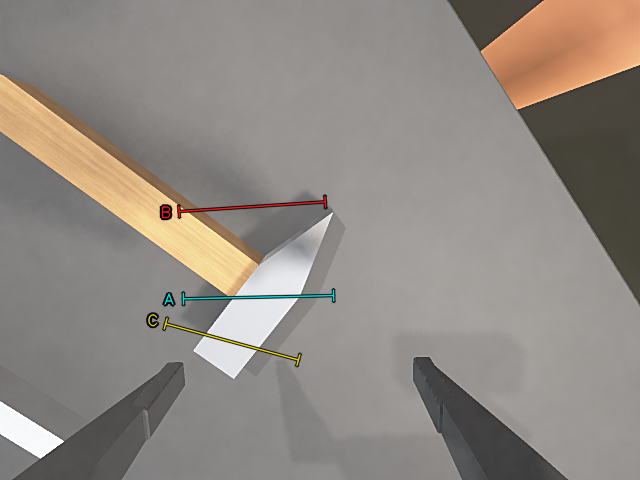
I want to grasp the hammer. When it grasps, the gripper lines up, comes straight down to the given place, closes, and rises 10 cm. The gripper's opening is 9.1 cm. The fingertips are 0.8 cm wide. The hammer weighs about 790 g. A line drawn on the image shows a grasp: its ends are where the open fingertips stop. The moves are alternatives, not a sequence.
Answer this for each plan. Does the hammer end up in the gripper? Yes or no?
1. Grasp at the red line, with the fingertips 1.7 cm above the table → No
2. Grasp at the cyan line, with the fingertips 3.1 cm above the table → No
